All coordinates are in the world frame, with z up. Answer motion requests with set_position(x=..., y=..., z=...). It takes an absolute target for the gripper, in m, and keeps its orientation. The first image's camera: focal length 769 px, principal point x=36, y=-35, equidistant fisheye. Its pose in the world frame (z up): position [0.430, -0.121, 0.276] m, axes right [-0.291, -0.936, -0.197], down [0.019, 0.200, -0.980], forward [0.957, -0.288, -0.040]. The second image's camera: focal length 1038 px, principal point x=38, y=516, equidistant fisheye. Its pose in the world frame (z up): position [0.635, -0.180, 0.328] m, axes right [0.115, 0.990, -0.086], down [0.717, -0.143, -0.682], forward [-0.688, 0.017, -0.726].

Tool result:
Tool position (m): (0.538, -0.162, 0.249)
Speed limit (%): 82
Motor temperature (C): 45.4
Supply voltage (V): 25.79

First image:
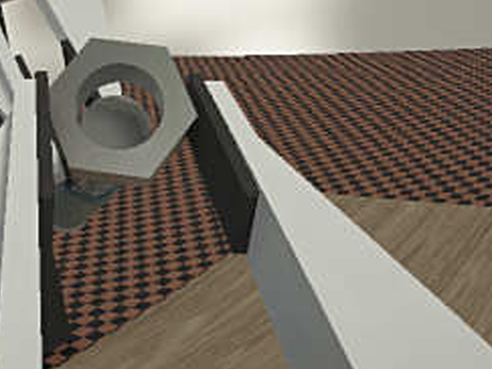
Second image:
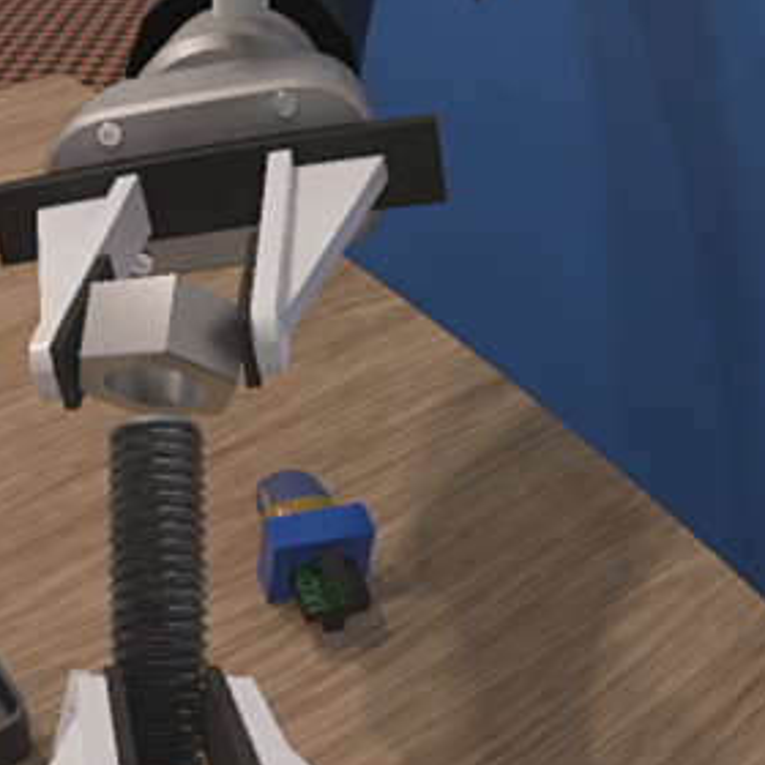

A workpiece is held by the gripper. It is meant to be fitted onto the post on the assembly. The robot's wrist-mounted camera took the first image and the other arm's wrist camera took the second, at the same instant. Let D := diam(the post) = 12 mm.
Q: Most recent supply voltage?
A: 25.79 V

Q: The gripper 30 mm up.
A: set_position(x=0.538, y=-0.162, z=0.279)

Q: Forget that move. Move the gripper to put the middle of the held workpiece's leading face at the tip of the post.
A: set_position(x=0.543, y=-0.163, z=0.247)
